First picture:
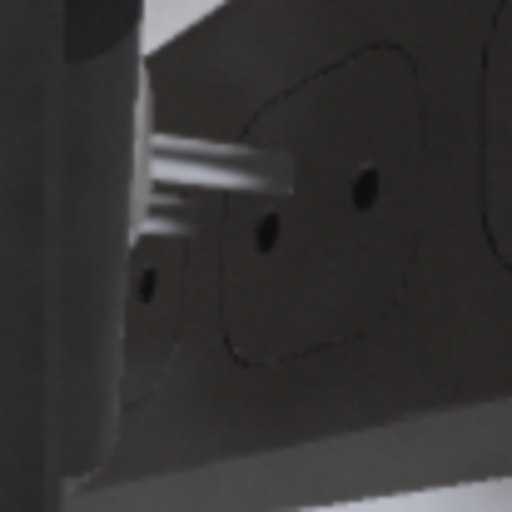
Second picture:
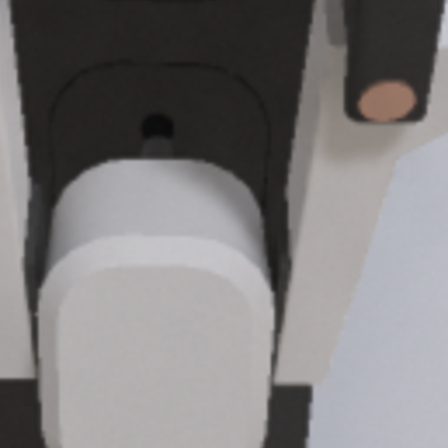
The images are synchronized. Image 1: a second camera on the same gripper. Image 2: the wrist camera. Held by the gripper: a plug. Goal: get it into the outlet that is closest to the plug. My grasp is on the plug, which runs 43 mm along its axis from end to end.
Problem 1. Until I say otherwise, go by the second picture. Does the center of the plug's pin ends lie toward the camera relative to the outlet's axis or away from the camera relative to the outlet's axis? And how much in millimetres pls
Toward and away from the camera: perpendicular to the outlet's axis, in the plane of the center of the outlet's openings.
1.5 mm toward

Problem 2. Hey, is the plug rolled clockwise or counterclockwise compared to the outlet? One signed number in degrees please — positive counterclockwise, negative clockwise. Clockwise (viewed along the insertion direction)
0

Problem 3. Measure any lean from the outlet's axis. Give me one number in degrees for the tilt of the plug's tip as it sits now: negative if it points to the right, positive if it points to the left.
+4°

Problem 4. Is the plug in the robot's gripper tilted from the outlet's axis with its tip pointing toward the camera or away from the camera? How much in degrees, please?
1 deg away
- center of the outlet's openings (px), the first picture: (312, 211)
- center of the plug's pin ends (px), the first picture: (241, 198)
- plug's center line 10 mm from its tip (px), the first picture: (157, 187)
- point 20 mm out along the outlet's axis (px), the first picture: (148, 178)
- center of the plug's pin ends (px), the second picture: (156, 212)
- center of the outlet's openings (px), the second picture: (156, 191)
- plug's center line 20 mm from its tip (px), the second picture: (155, 283)
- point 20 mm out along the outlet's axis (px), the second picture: (145, 256)
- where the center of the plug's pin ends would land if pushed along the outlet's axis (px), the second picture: (161, 182)
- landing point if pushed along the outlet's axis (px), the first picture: (319, 214)
